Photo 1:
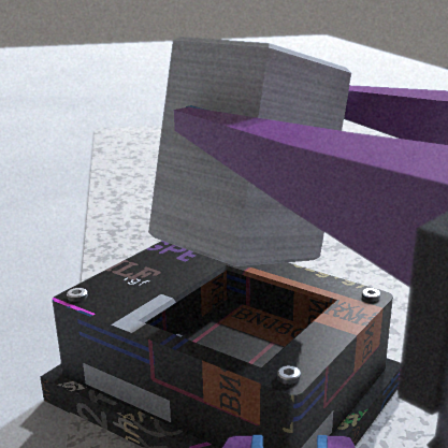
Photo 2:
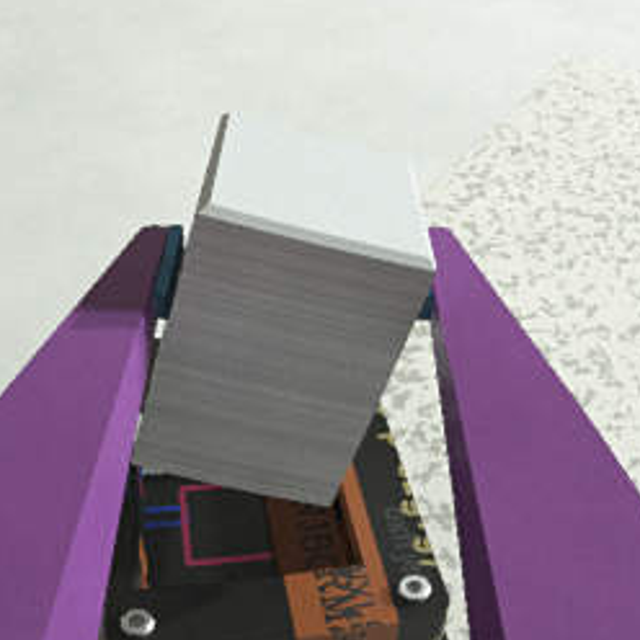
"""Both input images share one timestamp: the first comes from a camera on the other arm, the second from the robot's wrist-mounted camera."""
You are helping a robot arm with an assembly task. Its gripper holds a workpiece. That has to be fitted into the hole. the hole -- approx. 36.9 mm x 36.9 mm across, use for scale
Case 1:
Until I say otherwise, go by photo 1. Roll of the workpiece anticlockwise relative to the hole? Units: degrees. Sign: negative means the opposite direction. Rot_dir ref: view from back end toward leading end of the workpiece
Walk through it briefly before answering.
Across its leading end, its midline runs from [197, 236] to [277, 263]
Matched to the hole, that would run from [190, 237] to [283, 262]
So it's rolled about 10° clockwise
Answer: -10
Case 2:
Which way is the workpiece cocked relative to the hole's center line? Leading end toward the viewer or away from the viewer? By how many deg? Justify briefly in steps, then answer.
If it were straight, the workpiece would be seen about 64° from end-on
It's seen about 79° from end-on
Its back end leans 79 - 64 = 15° away from the viewer, so its leading end points toward the viewer
Answer: Toward, 15°
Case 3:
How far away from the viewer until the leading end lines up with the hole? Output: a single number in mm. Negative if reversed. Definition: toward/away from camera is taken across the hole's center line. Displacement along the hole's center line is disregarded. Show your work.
Photo 1: leading end at [235, 249], hole at [241, 309]
Photo 2: leading end at [236, 425], hole at [237, 496]
Let g be the gap along the axis, d the offset away from photo 1's camera, and s the offset to the right in photo 1
s ≈ -1.7 mm
In photo 1 it looks 16.0 mm out along the axis: 0.86 g + 0.51 d = 16.0
In photo 2 it looks 1.1 mm across the axis (right is positive): 0.8 d + 0.6 s = 1.1
Solving: g = 17.0 mm, d = 2.6 mm
Answer: -2.6
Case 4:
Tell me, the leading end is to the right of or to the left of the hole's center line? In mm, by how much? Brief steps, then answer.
Leading end at [235, 249], hole at [241, 309]
Gap along the axis ≈ 17.0 mm
Pushed straight in, it lands at [235, 304]
Its miss has a component of 6.1 px to the left
Scale that way ≈ 3.66 px/mm
Offset = 6.1 / 3.66 = 1.7 mm
Answer: Left, 1.7 mm
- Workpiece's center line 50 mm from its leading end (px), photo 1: [263, 57]
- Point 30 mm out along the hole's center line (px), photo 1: [241, 207]
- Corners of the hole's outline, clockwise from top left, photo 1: [143, 319], [226, 267], [332, 300], [261, 364]
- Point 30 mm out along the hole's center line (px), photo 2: [226, 386]
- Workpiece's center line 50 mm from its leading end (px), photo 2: [318, 187]
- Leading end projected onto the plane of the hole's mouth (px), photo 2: [242, 483]
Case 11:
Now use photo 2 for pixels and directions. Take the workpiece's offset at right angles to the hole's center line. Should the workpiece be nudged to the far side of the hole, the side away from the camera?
No
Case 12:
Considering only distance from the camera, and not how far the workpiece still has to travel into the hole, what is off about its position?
It is too far from the camera
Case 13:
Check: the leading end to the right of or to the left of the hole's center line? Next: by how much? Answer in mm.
Right, 1.1 mm
